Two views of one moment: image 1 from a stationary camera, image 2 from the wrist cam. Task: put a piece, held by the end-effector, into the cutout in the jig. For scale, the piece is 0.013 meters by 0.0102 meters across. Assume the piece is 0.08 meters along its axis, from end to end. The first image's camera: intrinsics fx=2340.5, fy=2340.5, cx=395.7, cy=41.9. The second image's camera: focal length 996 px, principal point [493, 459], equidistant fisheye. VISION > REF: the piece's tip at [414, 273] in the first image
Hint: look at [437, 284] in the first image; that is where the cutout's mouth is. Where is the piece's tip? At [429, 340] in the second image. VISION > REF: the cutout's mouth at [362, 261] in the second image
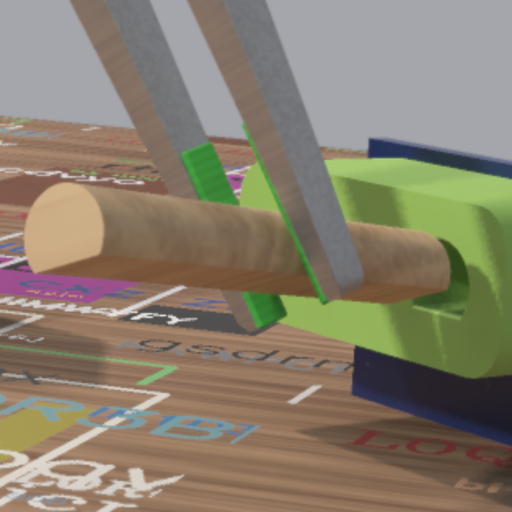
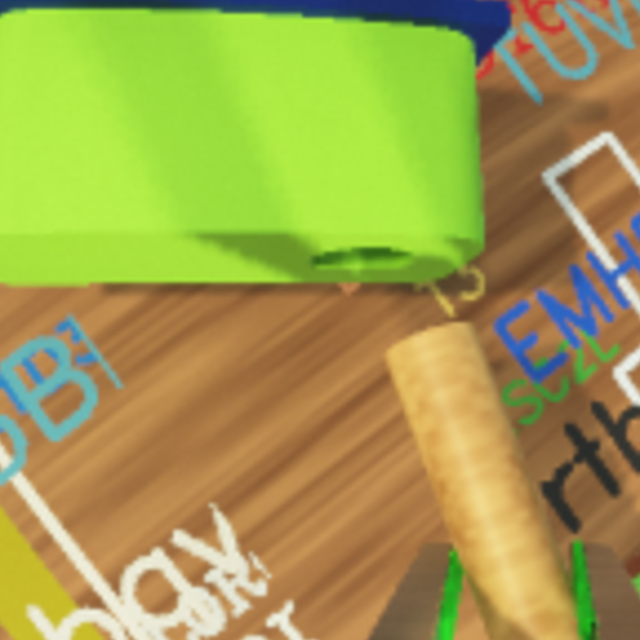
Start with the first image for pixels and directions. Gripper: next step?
Tilt the piece's rear end 5° down in the image and 17° away from the camera, pivoting on its tip. Turn it 22° clockwise, as seen from its rear end. Shift the piece 2.0 mm down in the image and 8.6 mm away from the camera. Then slide it straight in.
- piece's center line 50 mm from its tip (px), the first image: [213, 251]
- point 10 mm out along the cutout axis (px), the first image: [389, 287]
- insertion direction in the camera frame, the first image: [0.76, 0.02, 0.65]
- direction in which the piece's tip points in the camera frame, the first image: [0.55, 0.14, 0.83]
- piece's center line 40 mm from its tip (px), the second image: [532, 616]
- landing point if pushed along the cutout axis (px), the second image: [425, 255]
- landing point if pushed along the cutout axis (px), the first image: [473, 269]
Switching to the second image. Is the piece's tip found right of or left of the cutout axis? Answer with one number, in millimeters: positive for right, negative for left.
8.7
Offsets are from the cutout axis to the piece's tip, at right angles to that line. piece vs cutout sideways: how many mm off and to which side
8.7 mm, right
